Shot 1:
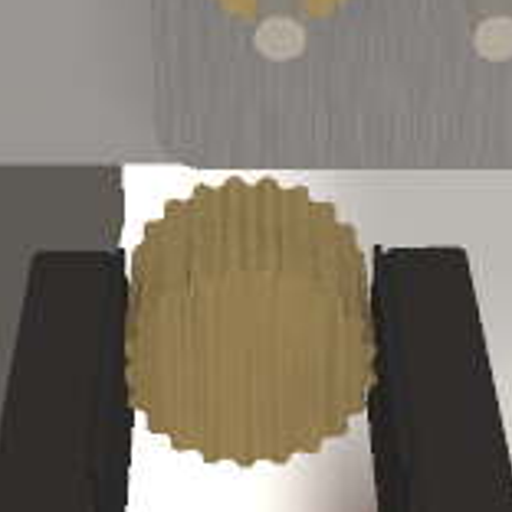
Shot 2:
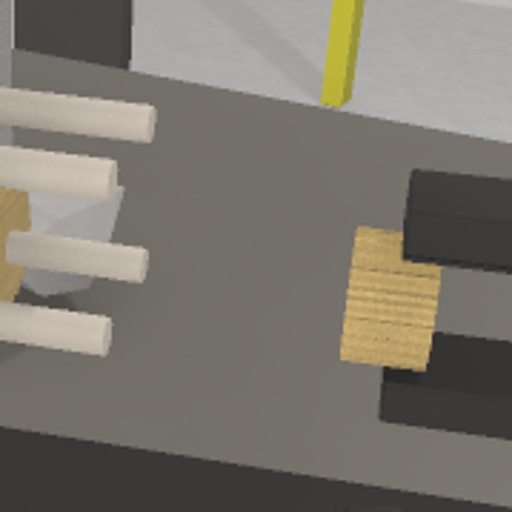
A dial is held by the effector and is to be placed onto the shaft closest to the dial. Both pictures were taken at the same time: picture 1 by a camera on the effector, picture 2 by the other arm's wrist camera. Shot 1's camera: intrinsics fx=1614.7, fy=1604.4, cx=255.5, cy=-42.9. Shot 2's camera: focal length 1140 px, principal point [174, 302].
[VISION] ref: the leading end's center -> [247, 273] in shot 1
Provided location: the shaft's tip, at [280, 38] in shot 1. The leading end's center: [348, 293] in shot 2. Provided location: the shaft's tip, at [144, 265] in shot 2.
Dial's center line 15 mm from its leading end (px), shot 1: [248, 363]
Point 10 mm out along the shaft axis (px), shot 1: [280, 77]
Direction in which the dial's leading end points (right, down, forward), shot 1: [-0.01, -0.44, 0.90]
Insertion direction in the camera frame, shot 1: [0.01, -0.44, 0.90]
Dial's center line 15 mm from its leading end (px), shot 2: [426, 303]
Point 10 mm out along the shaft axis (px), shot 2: [195, 273]
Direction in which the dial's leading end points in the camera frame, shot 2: [-0.98, -0.13, 0.16]
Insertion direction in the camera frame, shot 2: [-0.98, -0.14, 0.15]
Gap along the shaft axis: 39.2 mm
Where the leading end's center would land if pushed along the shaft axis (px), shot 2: [152, 265]
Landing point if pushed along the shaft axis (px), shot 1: [252, 91]
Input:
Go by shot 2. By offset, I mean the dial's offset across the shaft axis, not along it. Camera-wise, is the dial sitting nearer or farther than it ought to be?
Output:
farther
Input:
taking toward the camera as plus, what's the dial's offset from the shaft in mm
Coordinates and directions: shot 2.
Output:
-8.9 mm
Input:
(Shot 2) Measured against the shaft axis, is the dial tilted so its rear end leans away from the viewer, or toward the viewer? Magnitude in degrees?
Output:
Toward, 1°
